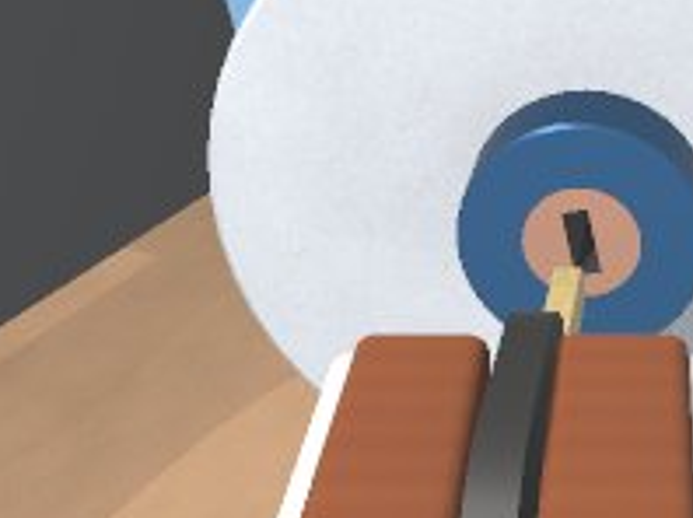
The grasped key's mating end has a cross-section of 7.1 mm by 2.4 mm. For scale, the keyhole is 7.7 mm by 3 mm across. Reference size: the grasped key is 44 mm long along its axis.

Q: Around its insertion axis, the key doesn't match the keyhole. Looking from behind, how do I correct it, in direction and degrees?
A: Counter-clockwise by 11.2°

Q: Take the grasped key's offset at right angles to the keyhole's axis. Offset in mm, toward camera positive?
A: 9.3 mm

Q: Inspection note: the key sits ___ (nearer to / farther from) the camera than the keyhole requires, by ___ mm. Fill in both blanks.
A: Nearer to, 9.3 mm
